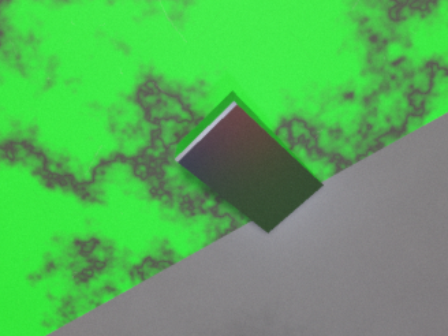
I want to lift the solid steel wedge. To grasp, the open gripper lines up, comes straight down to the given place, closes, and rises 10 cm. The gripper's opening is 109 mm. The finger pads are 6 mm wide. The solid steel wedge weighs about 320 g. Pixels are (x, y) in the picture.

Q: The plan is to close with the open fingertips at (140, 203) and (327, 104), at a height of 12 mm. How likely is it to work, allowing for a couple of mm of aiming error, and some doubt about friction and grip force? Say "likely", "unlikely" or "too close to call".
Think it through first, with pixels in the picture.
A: Way in: clear.
The fingers overlap it by 9 mm from their tips.
Width at the pads: 43 mm
Once gripped, the pads press on it about 15° from head-on.
Weight: about 320 g
Center of mass: (239, 157), 4 mm horizontally from the middle of where it's gripped
The pads can hold that.
Answer: likely
